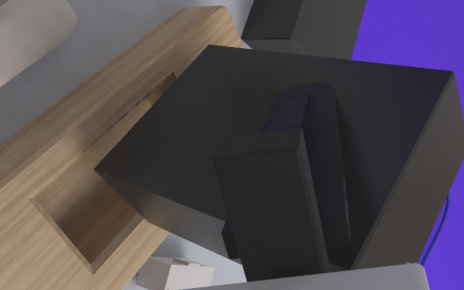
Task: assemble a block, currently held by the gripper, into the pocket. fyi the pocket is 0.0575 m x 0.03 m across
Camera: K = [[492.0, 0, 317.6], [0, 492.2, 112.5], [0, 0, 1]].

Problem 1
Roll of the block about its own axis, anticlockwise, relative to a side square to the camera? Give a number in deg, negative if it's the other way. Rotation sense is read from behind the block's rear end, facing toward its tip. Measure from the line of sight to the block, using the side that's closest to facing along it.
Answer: -30

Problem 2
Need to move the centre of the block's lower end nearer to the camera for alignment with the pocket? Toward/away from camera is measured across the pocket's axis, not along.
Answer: Yes

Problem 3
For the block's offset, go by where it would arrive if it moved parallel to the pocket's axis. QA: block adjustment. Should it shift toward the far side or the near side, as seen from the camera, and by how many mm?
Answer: Near side, 9.1 mm

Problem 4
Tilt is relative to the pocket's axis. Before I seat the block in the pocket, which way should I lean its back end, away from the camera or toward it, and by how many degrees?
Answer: Away from the camera, by 3 degrees.

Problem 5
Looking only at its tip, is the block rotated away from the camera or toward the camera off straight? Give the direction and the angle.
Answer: Away from the camera, 3°

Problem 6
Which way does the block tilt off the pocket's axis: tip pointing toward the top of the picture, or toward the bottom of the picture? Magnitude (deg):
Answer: Up, 5°

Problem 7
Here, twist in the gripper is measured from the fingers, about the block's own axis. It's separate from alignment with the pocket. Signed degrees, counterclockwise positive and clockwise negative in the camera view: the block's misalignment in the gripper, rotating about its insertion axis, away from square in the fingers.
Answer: 22°

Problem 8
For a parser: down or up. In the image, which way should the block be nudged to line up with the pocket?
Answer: down

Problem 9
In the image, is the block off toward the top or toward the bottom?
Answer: Top

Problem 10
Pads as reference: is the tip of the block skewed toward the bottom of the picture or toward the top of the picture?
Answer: Up

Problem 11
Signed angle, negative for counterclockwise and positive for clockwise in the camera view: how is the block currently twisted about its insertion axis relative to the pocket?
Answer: -9°

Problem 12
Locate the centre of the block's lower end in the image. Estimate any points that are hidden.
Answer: (178, 130)

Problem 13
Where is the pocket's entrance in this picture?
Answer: (135, 166)

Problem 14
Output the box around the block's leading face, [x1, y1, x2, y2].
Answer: [94, 46, 241, 219]

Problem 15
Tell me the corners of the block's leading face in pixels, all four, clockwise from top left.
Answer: (207, 46), (241, 101), (147, 219), (94, 168)

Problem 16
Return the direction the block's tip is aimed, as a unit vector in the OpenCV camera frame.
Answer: [-0.81, -0.15, 0.57]

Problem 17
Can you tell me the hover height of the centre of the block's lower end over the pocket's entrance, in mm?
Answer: 6.5 mm

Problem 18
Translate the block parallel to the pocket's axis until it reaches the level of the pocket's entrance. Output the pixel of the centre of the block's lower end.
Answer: (164, 128)

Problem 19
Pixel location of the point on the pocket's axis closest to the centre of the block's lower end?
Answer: (149, 169)

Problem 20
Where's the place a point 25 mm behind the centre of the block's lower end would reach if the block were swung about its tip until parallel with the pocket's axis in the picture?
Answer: (234, 137)
